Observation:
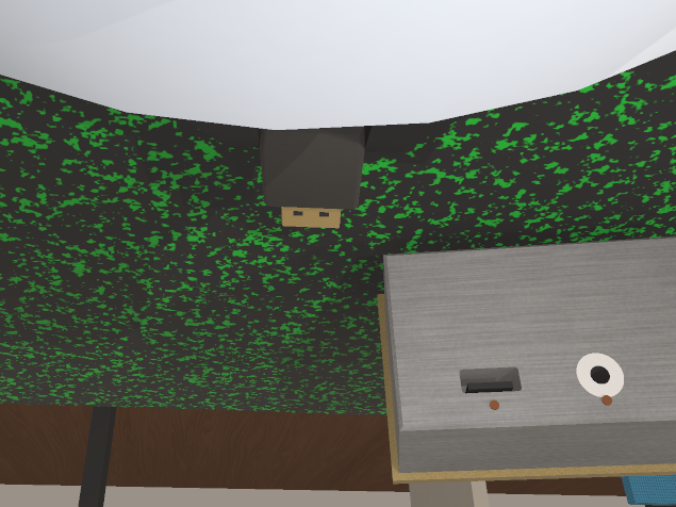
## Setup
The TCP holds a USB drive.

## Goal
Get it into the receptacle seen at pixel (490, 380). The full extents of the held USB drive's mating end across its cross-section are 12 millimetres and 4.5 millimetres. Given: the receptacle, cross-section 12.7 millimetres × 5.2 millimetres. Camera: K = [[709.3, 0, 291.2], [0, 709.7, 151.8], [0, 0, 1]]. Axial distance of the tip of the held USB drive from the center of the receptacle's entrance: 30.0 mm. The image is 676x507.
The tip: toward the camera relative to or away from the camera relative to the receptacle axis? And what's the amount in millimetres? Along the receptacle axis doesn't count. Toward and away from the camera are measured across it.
Away, 22.0 mm
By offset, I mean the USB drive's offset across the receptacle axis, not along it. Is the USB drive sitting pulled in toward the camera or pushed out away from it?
Pushed out away from the camera, 22.0 mm.
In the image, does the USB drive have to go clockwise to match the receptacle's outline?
No.
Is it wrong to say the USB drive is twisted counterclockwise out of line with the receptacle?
Yes
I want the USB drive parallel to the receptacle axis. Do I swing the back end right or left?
Left
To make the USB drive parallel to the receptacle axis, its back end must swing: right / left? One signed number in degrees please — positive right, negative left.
-6
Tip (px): [311, 218]
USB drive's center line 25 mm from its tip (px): [312, 149]
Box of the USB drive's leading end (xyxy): [282, 208, 339, 228]
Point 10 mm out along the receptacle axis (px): [495, 364]
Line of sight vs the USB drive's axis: 30 deg
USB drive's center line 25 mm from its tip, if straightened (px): [297, 149]
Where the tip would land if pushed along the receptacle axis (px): [323, 280]
